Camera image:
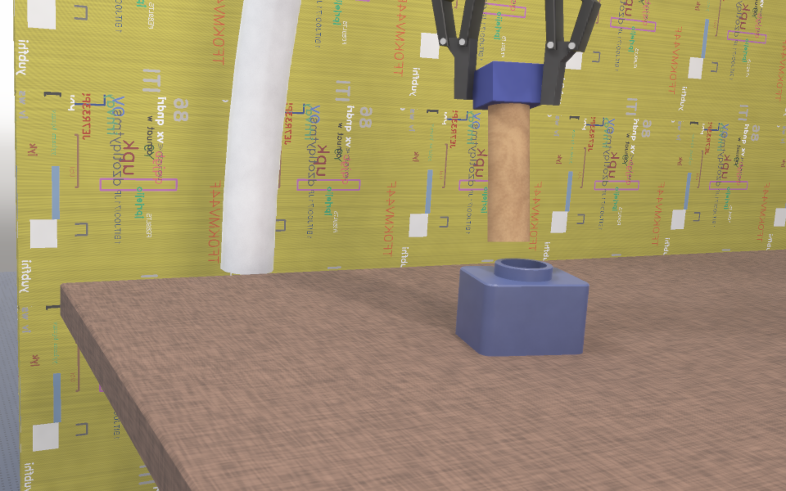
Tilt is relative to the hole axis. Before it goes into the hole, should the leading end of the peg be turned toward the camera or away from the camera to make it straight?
away
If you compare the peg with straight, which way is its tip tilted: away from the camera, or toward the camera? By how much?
Toward the camera, 10 degrees
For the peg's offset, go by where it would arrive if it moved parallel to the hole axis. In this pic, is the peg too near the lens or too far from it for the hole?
Too far
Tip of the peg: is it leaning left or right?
Right.
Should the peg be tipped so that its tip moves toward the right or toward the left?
Its tip should move toward the left.
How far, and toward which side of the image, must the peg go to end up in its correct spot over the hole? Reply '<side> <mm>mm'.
right 12.1mm
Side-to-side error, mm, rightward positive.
-12.1 mm
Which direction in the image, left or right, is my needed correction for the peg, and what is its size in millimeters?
Right, 12.1 mm
